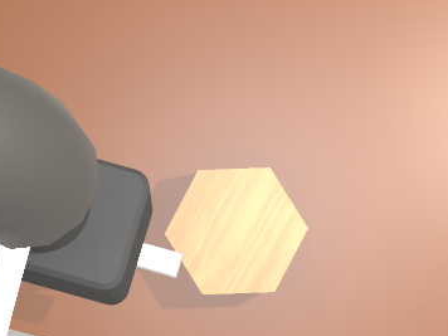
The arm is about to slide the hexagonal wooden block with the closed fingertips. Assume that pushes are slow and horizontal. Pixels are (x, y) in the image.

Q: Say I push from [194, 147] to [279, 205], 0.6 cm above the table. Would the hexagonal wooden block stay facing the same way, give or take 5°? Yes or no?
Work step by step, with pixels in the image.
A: In the image, it goes mostly right.
The center of mass is at [237, 229].
The push's line passes above the center of mass.
Pushing right, above the center of mass, turns it clockwise.
Answer: No
